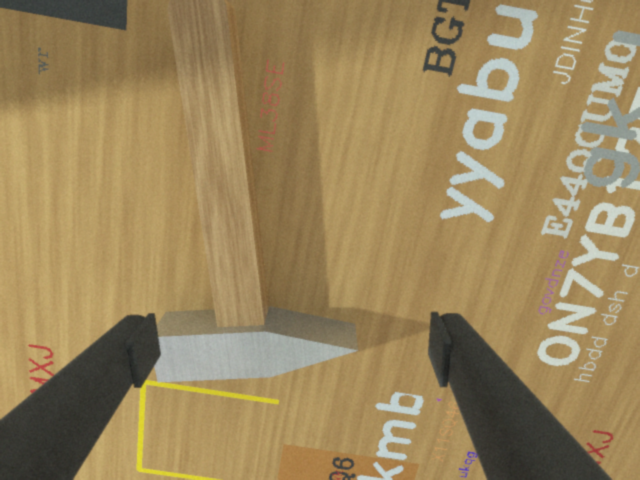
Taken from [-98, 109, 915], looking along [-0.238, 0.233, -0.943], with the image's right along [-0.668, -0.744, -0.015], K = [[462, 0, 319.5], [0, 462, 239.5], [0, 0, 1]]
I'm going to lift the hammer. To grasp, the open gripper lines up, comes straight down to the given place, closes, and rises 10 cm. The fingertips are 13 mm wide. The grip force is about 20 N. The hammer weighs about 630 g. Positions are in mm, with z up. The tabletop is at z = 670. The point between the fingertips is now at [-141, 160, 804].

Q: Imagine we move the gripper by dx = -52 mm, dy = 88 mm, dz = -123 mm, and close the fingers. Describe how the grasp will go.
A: A finger hits the hammer on the way in.

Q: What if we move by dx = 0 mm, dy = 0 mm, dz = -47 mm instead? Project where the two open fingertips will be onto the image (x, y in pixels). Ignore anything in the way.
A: [202, 267] and [402, 265]

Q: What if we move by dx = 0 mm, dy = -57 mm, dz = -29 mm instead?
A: [314, 175] and [558, 173]

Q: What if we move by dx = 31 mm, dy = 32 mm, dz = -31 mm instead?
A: [58, 279] and [276, 278]

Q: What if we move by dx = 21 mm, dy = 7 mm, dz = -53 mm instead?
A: [152, 233] and [350, 232]
